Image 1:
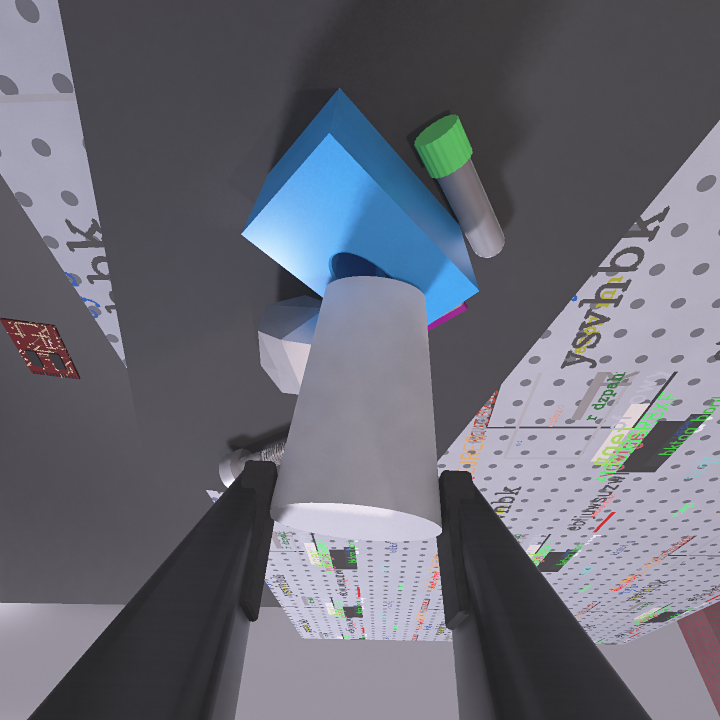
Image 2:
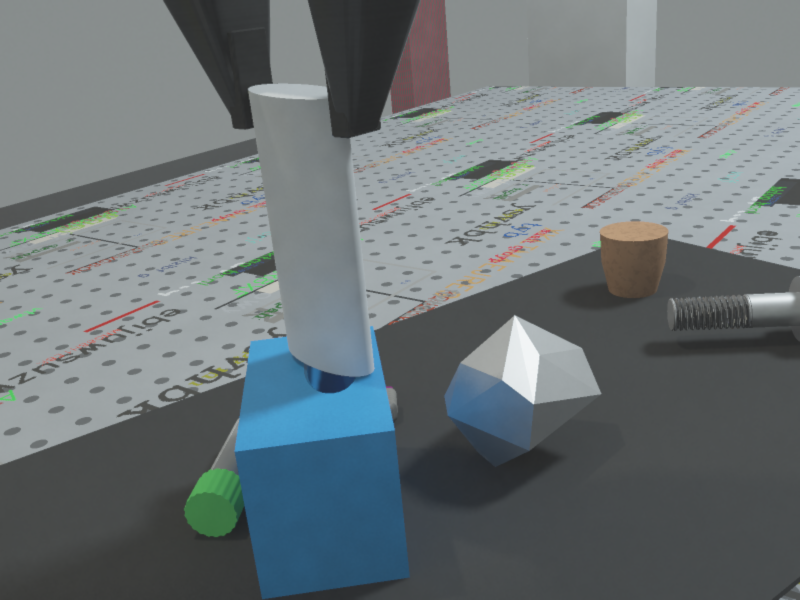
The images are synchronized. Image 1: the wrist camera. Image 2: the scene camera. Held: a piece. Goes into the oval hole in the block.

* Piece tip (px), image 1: [375, 295]
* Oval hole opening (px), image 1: [371, 288]
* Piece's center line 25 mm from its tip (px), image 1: [371, 336]
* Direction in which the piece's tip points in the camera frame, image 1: [0.08, -0.68, 0.73]
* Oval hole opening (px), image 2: [331, 365]
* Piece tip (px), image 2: [330, 356]
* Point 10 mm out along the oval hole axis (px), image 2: [327, 338]
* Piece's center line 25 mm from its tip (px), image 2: [321, 290]
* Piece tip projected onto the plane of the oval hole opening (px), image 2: [330, 363]
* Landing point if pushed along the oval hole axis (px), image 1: [375, 291]

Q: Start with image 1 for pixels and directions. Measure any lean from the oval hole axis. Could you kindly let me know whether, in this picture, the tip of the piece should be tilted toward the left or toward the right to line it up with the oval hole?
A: The tip should be tilted toward the left.

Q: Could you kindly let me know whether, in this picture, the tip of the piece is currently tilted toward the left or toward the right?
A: The tip is tilted toward the right.

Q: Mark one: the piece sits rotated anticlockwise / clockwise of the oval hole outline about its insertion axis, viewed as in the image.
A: anticlockwise

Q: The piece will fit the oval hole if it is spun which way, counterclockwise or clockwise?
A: clockwise

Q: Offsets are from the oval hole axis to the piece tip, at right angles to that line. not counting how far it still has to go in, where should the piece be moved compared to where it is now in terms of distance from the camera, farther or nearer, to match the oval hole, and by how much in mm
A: nearer, 1.3 mm

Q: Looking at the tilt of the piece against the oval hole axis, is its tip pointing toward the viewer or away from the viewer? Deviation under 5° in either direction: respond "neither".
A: neither

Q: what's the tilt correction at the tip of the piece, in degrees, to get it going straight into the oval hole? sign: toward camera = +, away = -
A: +3°
